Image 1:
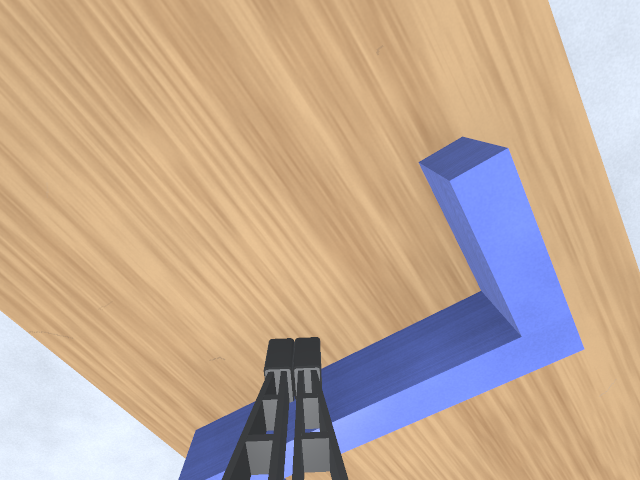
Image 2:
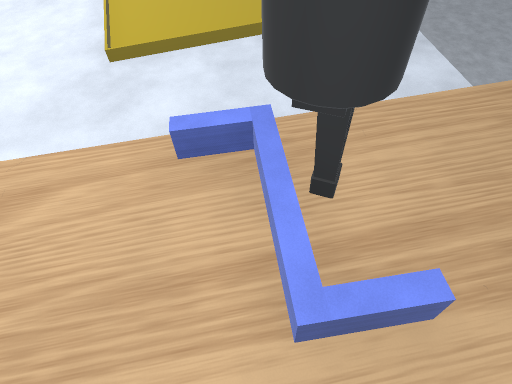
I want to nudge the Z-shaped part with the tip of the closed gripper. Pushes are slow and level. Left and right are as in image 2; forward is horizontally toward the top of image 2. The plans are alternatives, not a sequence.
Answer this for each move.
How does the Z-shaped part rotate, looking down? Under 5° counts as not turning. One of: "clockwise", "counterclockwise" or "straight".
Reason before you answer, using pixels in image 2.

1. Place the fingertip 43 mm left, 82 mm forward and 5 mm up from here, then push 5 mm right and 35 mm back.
Center of mass: (280, 201)
Path: (256, 102) to (264, 131)
The line of the push goes through the center of mass.
That leaves almost no lever to turn it.
Answer: straight

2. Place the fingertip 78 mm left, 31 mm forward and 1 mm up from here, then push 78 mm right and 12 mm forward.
Center of mass: (280, 201)
Path: (208, 153) to (317, 139)
Looking along the push, its line passes 50 mm left of the center of mass.
Pushing on the left turns it clockwise.
Answer: clockwise
